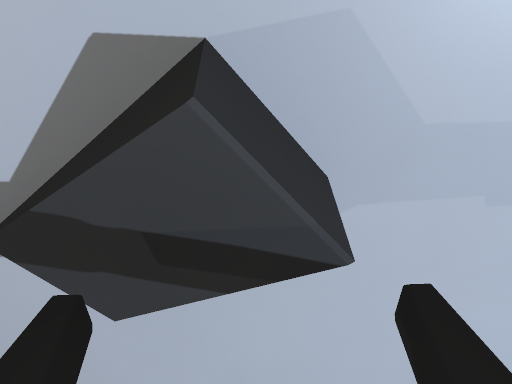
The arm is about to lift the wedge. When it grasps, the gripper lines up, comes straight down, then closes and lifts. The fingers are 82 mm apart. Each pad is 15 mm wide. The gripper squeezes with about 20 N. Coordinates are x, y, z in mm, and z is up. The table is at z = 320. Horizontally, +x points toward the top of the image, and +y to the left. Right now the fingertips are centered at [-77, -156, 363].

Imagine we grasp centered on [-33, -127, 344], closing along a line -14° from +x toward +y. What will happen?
It slips out of the fingers as they lift.
